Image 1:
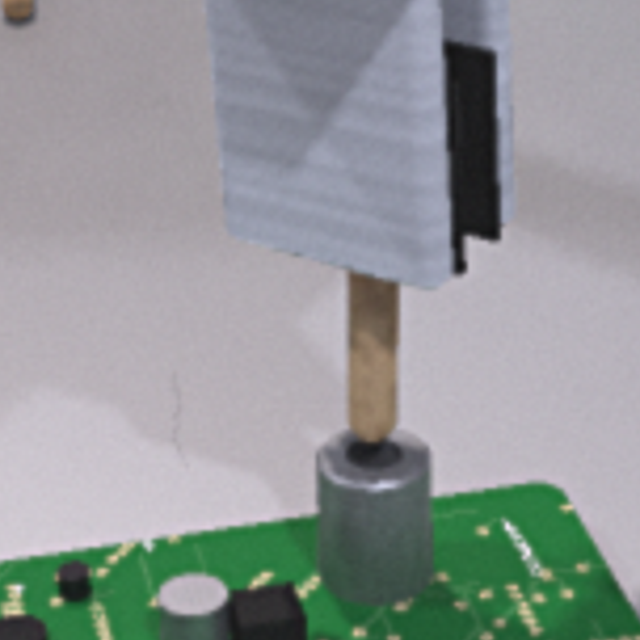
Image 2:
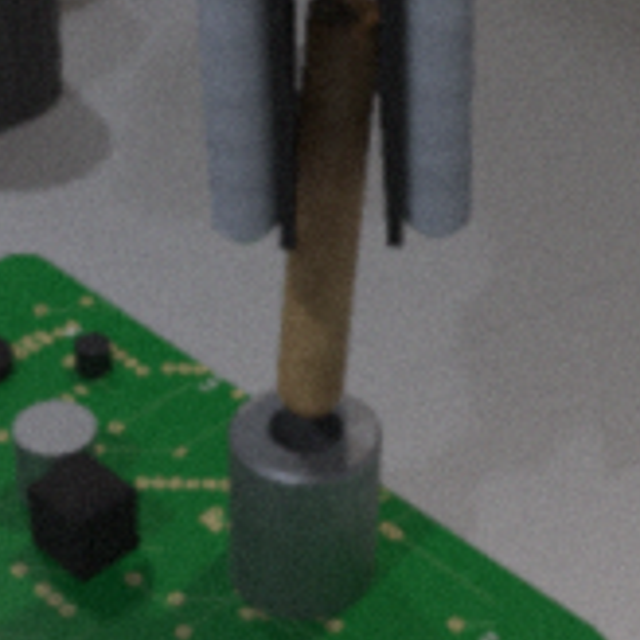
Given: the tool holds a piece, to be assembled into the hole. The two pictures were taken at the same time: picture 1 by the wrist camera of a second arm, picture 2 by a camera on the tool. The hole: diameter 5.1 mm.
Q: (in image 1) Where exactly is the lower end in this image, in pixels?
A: [372, 438]

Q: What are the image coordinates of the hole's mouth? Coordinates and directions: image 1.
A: [373, 453]

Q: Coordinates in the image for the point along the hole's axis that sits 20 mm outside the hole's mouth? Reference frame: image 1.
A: [369, 250]

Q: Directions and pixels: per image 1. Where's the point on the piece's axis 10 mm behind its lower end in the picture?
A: [372, 335]

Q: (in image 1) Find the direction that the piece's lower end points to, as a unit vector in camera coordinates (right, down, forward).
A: [0.03, 0.91, 0.41]

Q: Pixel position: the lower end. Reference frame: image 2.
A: [308, 408]

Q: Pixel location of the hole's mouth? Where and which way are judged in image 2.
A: [305, 428]

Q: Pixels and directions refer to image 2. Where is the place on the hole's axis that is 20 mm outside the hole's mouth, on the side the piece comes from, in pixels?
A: [314, 172]

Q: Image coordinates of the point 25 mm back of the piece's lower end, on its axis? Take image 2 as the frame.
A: [338, 77]

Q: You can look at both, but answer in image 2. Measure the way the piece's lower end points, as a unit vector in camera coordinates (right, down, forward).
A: [-0.06, 0.84, 0.54]

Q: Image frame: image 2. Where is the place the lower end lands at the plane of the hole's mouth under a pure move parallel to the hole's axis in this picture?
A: [307, 426]

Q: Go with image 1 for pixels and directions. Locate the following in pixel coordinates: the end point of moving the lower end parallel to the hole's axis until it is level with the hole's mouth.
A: [372, 452]

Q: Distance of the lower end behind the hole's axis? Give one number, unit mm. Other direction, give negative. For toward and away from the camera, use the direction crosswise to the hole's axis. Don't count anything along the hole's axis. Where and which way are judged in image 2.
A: 0

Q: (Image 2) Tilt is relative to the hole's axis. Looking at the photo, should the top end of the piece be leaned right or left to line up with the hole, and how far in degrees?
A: Left, 3°

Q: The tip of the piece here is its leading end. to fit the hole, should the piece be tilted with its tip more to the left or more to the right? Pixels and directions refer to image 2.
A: right
